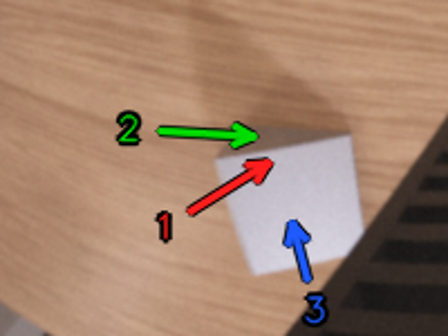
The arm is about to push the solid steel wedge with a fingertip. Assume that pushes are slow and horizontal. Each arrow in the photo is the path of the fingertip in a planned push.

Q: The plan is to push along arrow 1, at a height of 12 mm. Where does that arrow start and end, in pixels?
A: From (190, 211) to (267, 163)

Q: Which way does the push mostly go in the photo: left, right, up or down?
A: right

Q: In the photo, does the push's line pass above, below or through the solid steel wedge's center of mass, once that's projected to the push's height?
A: Above it

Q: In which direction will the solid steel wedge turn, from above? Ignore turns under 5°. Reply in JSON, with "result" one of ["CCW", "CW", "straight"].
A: {"result": "CW"}
